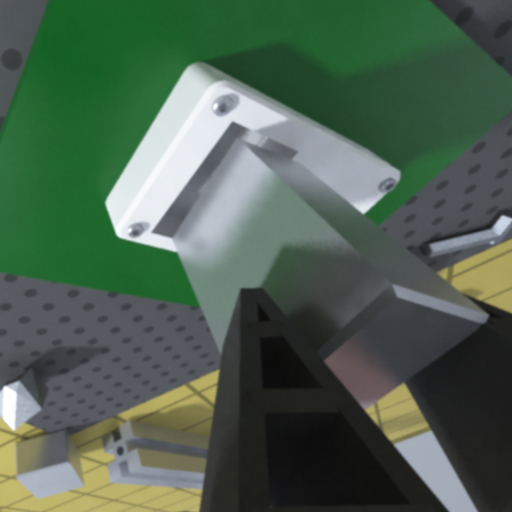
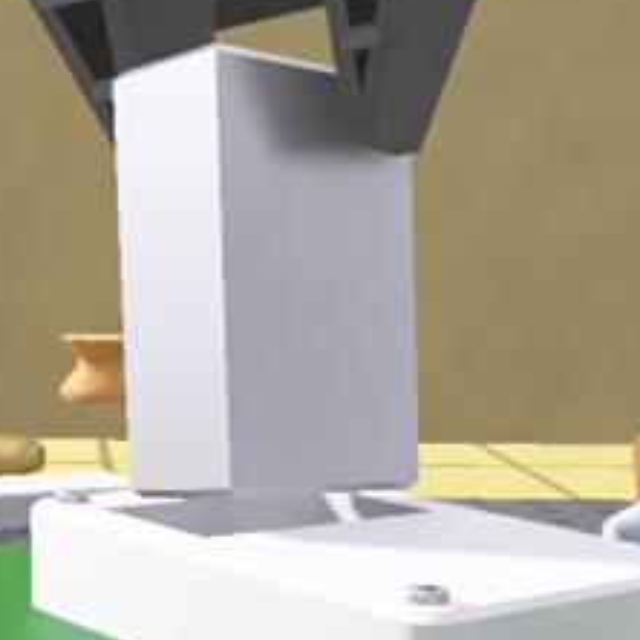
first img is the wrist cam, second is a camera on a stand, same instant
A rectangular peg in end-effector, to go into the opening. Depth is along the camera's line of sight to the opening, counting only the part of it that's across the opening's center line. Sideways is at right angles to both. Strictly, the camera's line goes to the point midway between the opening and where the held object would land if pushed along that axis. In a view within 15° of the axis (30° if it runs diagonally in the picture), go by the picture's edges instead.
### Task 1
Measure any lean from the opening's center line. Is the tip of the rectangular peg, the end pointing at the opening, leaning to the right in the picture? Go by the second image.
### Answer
Yes

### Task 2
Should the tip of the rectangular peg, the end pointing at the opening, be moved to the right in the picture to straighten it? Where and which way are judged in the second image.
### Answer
No

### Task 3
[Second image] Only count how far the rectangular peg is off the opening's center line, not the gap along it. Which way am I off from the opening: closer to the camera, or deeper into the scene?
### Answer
Closer to the camera.

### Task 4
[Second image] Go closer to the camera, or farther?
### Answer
Farther.

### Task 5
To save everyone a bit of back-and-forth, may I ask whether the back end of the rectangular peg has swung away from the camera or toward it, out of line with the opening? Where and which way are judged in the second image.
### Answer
Away

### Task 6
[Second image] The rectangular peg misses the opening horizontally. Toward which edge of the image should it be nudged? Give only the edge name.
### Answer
left

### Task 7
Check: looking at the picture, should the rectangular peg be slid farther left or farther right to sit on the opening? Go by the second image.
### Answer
Farther left

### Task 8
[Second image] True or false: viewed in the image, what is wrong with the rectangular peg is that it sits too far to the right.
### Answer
True
